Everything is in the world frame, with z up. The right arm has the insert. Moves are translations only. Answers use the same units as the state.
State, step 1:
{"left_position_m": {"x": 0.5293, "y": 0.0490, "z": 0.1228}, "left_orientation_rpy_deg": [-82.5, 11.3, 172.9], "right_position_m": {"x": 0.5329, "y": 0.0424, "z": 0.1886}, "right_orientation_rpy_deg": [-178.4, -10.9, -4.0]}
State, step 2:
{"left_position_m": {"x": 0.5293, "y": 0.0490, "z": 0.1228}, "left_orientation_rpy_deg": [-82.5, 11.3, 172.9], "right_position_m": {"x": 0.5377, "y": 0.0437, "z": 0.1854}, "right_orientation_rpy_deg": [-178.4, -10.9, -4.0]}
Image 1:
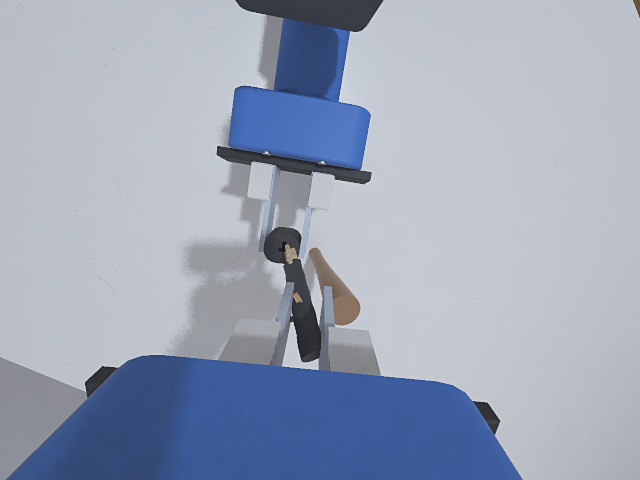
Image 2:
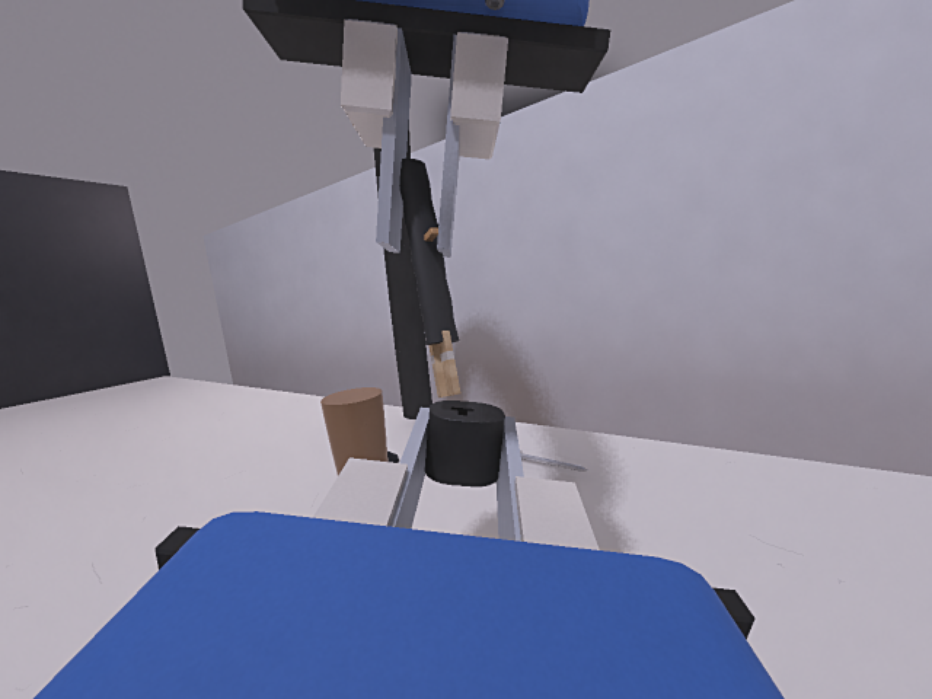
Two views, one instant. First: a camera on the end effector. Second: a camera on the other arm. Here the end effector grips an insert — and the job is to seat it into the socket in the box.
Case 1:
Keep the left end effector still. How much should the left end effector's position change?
{"x": 0.0000, "y": 0.0000, "z": 0.0000}
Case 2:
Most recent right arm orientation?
[-178.4, -10.9, -4.0]
